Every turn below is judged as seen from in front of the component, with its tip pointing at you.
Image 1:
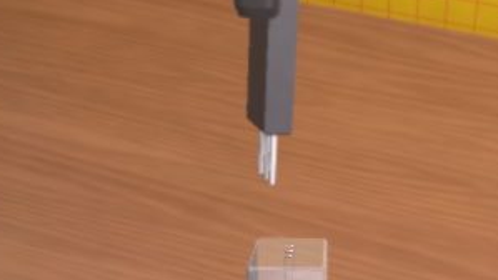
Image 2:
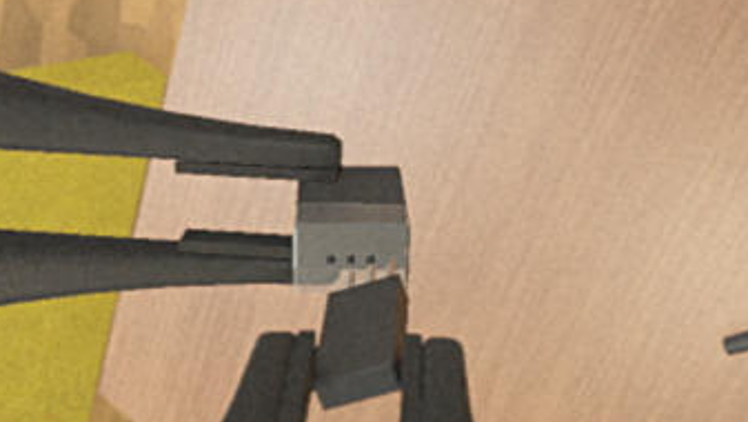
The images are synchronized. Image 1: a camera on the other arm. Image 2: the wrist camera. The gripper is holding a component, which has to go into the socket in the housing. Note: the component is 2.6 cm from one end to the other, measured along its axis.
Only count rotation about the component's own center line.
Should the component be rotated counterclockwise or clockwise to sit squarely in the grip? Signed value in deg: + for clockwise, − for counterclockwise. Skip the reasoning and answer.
-20
